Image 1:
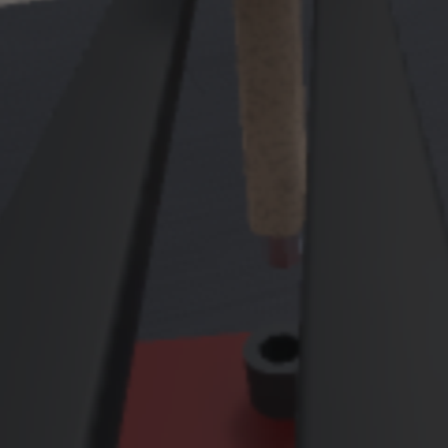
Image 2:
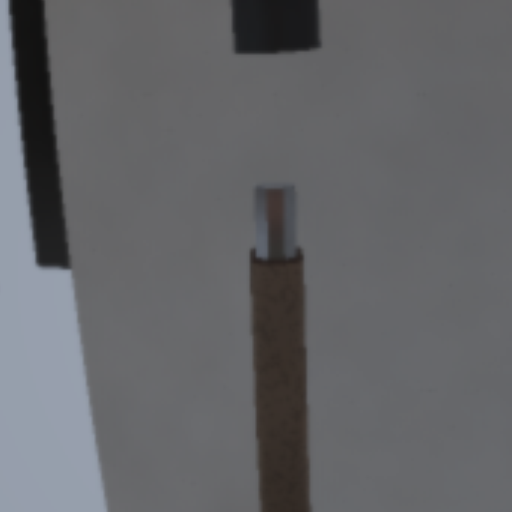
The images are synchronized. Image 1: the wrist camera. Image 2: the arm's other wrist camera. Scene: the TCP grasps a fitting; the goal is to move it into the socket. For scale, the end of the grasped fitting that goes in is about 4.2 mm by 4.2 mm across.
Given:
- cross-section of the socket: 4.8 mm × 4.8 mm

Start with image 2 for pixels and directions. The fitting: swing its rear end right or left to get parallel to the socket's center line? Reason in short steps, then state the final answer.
Leading end at (274, 185)
30 mm back along its center line: (283, 455)
If it were straight, that would be at (293, 448)
The difference has a component of 11.0 px left
At about 8.95 px/mm, that's 11.0 / 8.95 = 1.2 mm
Its rear end leans asin(1.2 / 30) = 2° that way, so its leading end points right
Final answer: right

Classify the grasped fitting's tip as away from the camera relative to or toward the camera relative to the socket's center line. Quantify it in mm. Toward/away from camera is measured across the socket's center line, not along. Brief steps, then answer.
Image 2: leading end at (274, 185), socket at (277, 49)
Image 1: leading end at (281, 255), socket at (280, 348)
Let g be the gap along the axis, d the offset away from image 2's camera, and s the offset to the right in image 2
s ≈ -1.1 mm
In image 2 it looks 13.8 mm out along the axis: 1.0 g - 0.08 d = 13.8
In image 1 it looks 10.5 mm out along the axis: 0.71 g + 0.69 d + 0.14 s = 10.5
Solving: g = 13.9 mm, d = 1.1 mm
Final answer: away, 1.1 mm

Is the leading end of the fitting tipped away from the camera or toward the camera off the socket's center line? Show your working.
Leading end at (274, 185)
30 mm back along its center line: (283, 455)
If it were straight, that would be at (293, 448)
The difference has a component of 7.1 px toward the camera
At about 4.04 px/mm, that's 7.1 / 4.04 = 1.8 mm
Its rear end leans asin(1.8 / 30) = 3° that way, so its leading end points away from the camera
Final answer: away
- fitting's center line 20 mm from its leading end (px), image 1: (273, 118)
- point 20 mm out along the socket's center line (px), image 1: (266, 220)
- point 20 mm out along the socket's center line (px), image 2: (289, 243)
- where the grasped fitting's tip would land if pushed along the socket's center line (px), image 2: (266, 49)
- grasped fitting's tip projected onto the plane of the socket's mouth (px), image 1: (291, 342)

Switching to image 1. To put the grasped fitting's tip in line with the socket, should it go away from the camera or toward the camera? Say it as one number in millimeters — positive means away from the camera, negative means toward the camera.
-0.8
